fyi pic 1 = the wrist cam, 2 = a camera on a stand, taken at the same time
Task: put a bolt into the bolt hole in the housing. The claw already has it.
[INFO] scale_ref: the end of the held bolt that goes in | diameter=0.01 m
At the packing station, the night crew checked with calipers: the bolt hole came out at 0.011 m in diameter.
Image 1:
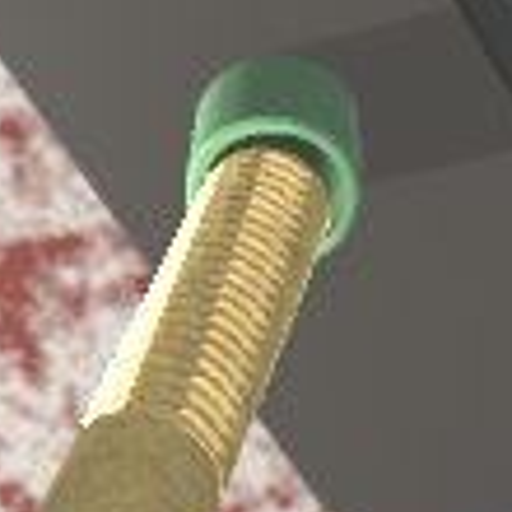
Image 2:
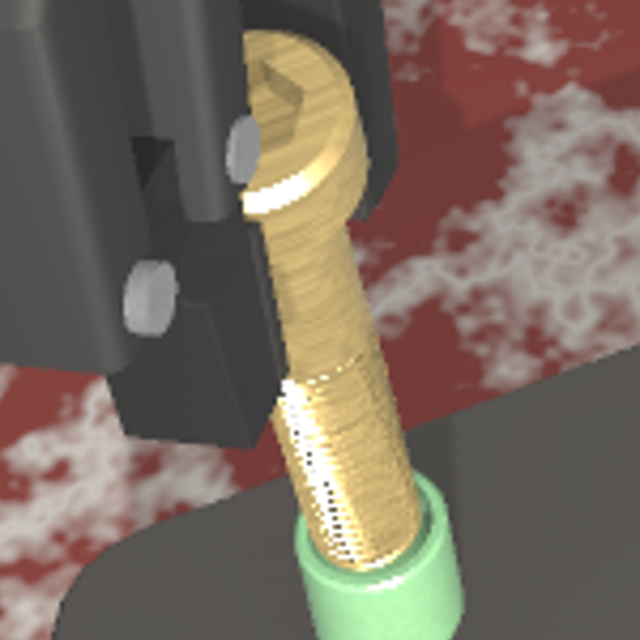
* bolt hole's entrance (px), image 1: (272, 196)
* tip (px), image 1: (268, 200)
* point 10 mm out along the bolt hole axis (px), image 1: (268, 261)
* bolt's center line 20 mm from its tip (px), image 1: (200, 350)
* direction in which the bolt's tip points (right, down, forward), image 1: [0.35, -0.50, 0.79]
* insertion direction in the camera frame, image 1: [0.17, -0.46, 0.87]
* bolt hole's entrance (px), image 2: (369, 523)
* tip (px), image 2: (365, 518)
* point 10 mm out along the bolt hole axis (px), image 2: (353, 449)
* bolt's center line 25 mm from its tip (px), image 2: (324, 378)
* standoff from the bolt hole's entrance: 1 mm
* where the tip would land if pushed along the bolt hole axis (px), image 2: (367, 526)
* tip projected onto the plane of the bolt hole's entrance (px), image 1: (268, 194)
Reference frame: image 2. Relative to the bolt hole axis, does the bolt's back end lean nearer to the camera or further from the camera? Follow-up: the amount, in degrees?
nearer, 11°
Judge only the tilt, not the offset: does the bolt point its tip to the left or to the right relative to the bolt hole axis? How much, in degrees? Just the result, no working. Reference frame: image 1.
right, 11°
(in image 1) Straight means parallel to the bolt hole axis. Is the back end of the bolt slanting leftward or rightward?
It slants leftward.
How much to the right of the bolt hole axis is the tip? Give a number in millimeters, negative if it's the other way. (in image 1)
0
